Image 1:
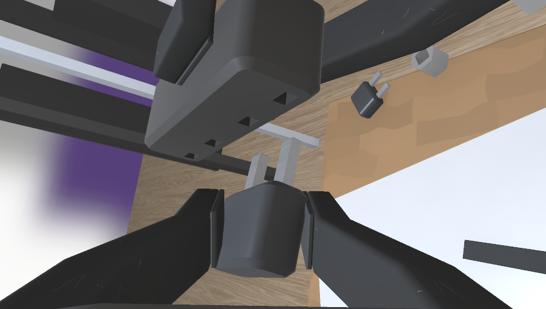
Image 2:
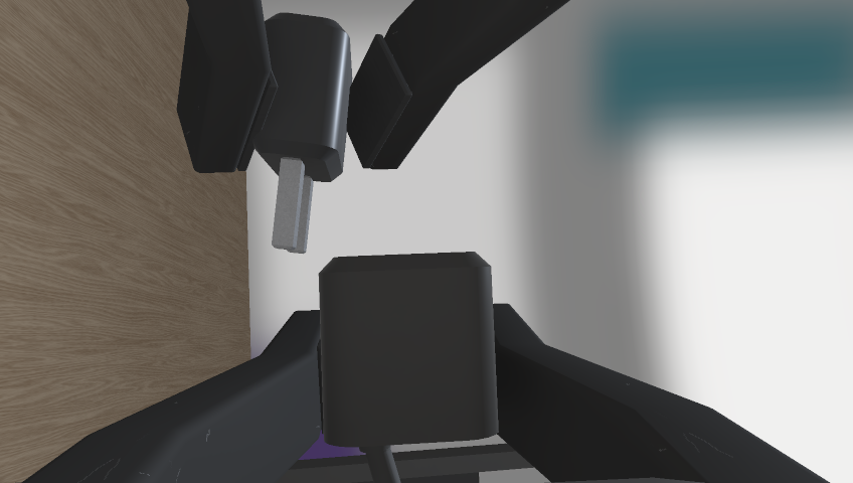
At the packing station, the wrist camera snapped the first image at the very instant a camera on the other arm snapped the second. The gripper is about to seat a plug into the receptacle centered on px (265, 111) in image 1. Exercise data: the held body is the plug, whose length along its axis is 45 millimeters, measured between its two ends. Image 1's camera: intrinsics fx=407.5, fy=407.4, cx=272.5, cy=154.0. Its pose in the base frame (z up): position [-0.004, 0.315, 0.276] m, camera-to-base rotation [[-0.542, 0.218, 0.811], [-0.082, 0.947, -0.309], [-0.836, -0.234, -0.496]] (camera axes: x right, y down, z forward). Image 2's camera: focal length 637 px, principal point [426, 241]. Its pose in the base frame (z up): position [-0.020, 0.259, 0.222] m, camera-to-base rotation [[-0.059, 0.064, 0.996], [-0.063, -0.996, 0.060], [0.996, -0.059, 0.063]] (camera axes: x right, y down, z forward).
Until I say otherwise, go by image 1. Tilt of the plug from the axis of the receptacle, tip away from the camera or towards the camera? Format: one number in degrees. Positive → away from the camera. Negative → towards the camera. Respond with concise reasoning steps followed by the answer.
Tip at [275, 149]
30 mm back along its center line: [257, 228]
If it were straight, that would be at [267, 231]
The difference has a component of 0.9 px towards the camera
At about 0.46 px/mm, that's 0.9 / 0.46 = 2.0 mm
Its tail end leans asin(2.0 / 30) = 4° that way, so its tip points away from the camera
=> +4

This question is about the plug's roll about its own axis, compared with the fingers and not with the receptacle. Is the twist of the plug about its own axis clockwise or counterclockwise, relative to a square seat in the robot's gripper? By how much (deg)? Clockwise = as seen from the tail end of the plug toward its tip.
30° clockwise

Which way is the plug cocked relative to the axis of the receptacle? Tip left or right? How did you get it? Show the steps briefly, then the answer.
Tip at [275, 149]
30 mm back along its center line: [257, 228]
If it were straight, that would be at [267, 231]
The difference has a component of 10.5 px left
At about 2.95 px/mm, that's 10.5 / 2.95 = 3.6 mm
Its tail end leans asin(3.6 / 30) = 7° that way, so its tip points right
=> Right

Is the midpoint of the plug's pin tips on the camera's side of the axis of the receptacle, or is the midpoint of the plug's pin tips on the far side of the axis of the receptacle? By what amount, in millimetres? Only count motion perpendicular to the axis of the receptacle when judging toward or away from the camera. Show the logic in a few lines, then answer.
Image 1: tip at [275, 149], receptacle at [265, 111]
Image 2: tip at [290, 251], receptacle at [368, 258]
Let g be the gap along the axis, d the offset away from image 1's camera, and s the offset to the right in image 1
s ≈ 4.6 mm
In image 1 it looks 13.3 mm out along the axis: 0.9 g + 0.43 d - 0.01 s = 13.3
In image 2 it looks 2.2 mm out along the axis: 1.0 g - 0.02 d + 0.01 s = 2.2
Solving: g = 2.7 mm, d = 25.5 mm
=> 25.5 mm to the far side

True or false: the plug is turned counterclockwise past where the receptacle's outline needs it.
True
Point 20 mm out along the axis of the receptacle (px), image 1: [258, 172]
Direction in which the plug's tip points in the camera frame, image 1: [0.21, -0.90, 0.39]
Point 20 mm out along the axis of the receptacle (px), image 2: [364, 149]
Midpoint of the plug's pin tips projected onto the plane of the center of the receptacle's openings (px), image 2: [290, 263]
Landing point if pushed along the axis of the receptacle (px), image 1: [276, 142]
